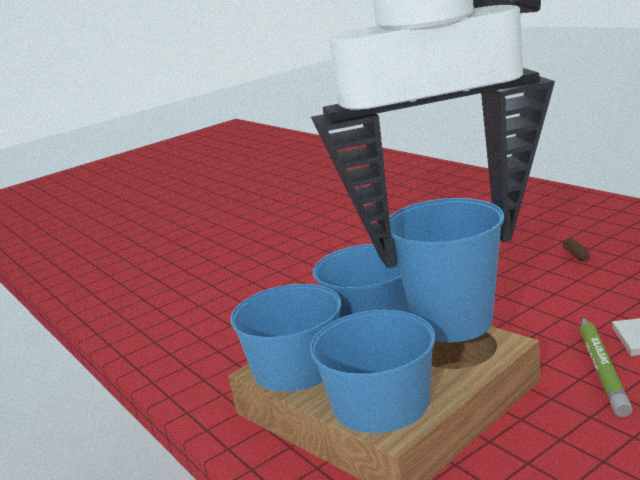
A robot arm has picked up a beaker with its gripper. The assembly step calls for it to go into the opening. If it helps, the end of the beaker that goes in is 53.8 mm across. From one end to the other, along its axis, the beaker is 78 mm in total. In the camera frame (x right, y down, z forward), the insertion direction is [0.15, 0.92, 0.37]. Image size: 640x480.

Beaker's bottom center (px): [453, 322]
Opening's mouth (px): [455, 346]
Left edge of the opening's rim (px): [415, 349]
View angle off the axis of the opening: 59.0°
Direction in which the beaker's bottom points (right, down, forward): [0.15, 0.92, 0.37]
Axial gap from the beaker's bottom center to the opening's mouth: 19.4 mm
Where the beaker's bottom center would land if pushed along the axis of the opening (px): [455, 346]
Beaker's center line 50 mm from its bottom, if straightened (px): [447, 257]
